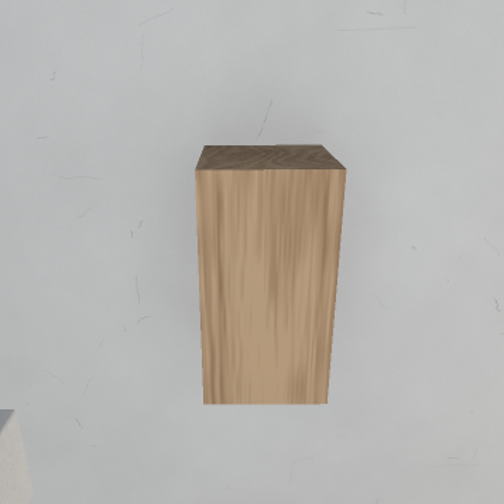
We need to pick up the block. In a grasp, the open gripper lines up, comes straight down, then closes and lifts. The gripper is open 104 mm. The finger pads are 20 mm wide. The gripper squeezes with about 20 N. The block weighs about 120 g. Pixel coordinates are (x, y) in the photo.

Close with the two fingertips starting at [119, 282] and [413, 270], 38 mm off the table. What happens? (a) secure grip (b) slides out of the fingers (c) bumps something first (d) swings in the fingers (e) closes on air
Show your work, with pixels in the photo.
Way in: clear.
The fingers overlap it by 18 mm from their tips.
Width at the pads: 44 mm
Once gripped, the pads press on it head-on.
Weight: about 120 g
Center of mass: [264, 271], 2 mm horizontally from the middle of where it's gripped
The pads can hold that.
Answer: a
